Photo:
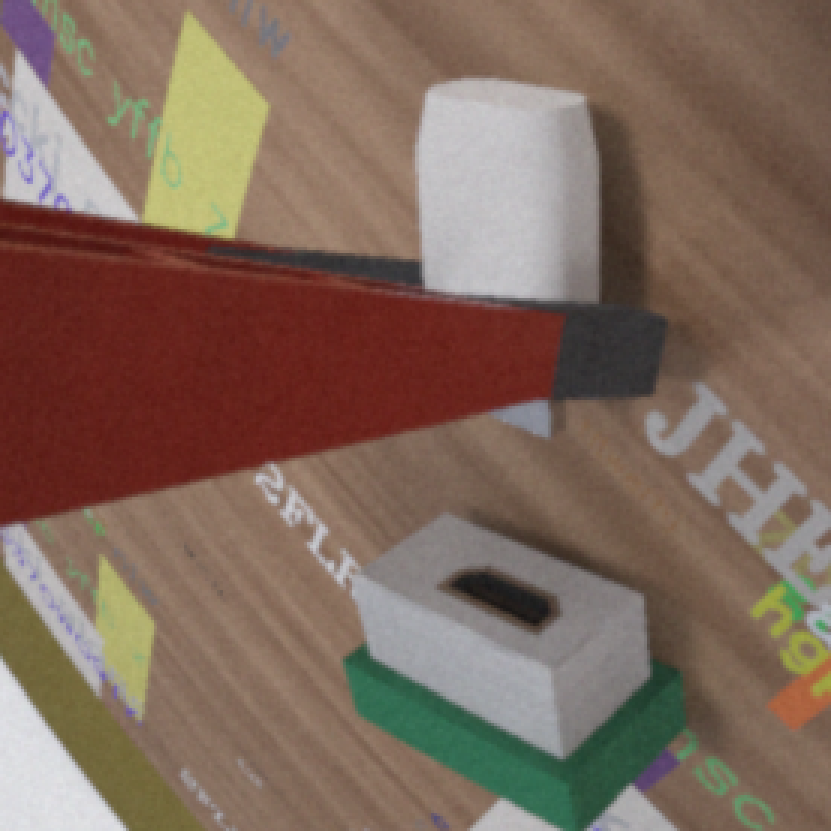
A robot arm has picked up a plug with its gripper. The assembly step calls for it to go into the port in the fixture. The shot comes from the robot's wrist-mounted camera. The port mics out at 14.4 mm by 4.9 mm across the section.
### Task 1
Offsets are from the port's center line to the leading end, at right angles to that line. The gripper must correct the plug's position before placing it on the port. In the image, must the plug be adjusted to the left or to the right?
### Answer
To the left

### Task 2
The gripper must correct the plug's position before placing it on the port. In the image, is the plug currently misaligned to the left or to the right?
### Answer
To the right

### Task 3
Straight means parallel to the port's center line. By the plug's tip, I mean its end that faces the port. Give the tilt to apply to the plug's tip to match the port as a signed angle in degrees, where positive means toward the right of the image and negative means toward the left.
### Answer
+3°

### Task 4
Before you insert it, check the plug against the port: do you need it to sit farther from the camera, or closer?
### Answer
Closer

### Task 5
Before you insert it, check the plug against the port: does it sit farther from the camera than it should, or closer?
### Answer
Farther
